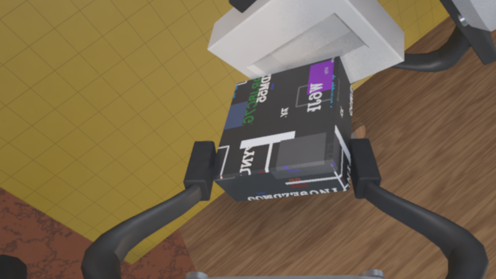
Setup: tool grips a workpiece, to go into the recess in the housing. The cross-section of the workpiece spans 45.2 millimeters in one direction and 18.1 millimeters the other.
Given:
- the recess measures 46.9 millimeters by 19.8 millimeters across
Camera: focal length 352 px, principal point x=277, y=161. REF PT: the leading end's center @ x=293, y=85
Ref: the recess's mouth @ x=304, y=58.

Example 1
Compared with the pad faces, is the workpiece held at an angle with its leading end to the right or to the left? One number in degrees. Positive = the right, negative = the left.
8
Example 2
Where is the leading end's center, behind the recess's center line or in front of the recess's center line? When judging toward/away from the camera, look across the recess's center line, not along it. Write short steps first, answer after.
Leading end at x=293, y=85, recess at x=304, y=58
Gap along the axis ≈ 13.3 mm
Pushed straight in, it lands at x=297, y=60
Its miss has a component of 2.0 px away from the viewer
Scale that way ≈ 1.55 px/mm
Offset = 2.0 / 1.55 = 1.3 mm
=> Behind
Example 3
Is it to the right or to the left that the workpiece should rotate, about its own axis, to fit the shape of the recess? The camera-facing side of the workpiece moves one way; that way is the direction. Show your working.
Across its leading end, its midline runs from x=249, y=96 to x=344, y=72
Matched to the recess, that would run from x=258, y=106 to x=335, y=59
So it's rolled about 19° to the right
=> Left
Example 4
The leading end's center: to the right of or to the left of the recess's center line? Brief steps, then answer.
Leading end at x=293, y=85, recess at x=304, y=58
Gap along the axis ≈ 13.3 mm
Pushed straight in, it lands at x=297, y=60
Its miss has a component of 6.9 px to the left
Scale that way ≈ 2.31 px/mm
Offset = 6.9 / 2.31 = 3.0 mm
=> Left
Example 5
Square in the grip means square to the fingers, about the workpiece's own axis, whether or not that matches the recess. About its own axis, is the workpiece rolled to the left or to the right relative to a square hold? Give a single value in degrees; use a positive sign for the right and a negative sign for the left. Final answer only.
-24
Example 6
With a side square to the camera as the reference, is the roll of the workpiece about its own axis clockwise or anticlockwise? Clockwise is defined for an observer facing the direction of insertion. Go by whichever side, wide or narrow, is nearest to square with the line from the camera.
Anticlockwise
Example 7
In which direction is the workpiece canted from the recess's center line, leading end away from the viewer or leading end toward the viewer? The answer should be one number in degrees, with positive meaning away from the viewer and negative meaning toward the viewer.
10
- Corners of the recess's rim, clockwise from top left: x=252, y=67, x=333, y=18, x=364, y=48, x=282, y=89
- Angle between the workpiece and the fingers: 16°
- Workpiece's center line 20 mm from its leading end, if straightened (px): x=287, y=126
